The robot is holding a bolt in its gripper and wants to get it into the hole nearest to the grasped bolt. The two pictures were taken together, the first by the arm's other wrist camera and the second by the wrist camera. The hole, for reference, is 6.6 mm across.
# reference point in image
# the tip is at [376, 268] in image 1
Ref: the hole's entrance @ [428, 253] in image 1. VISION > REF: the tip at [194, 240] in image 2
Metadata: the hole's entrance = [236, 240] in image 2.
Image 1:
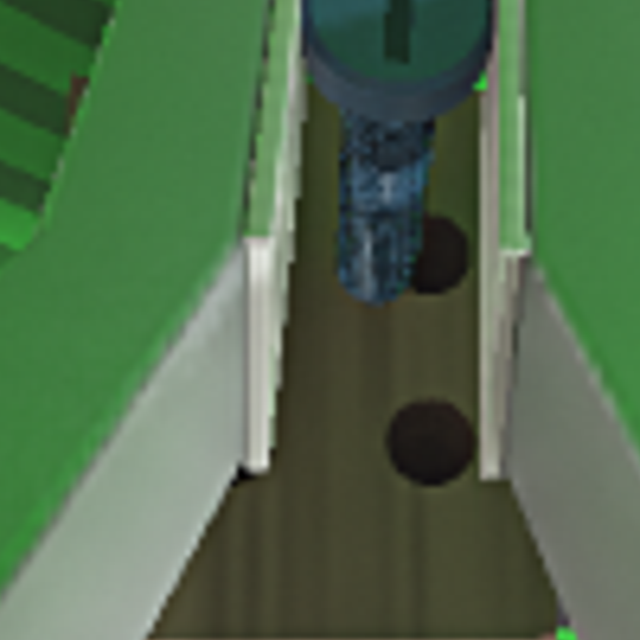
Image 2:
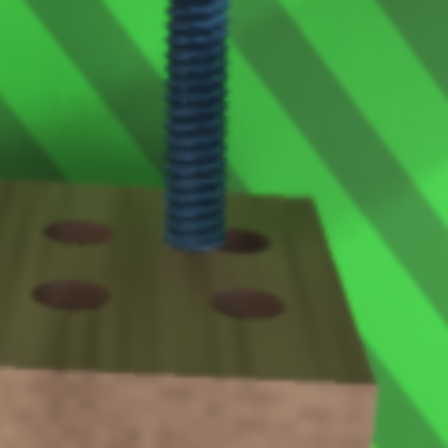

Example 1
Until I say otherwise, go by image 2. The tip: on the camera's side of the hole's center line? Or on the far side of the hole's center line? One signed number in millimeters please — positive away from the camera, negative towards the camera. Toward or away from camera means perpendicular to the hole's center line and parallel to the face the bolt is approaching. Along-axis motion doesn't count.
-2
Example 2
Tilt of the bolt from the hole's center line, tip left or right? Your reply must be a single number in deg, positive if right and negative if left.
3
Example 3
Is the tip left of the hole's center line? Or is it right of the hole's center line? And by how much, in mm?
left, 4 mm
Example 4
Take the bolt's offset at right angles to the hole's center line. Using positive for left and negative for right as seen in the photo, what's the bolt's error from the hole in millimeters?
+4 mm
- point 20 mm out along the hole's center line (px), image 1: [461, 147]
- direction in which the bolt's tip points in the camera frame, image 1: [-0.11, 0.42, 0.90]
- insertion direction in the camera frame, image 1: [-0.17, 0.43, 0.89]
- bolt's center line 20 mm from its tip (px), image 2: [197, 26]
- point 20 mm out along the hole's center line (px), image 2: [253, 29]
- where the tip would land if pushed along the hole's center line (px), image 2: [194, 243]
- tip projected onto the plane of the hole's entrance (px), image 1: [375, 269]
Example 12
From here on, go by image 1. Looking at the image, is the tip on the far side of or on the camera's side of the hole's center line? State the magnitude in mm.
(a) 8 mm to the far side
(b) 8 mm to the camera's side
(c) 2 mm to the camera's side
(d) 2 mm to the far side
c
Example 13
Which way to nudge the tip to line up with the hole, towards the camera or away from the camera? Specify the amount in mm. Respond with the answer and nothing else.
away, 2 mm
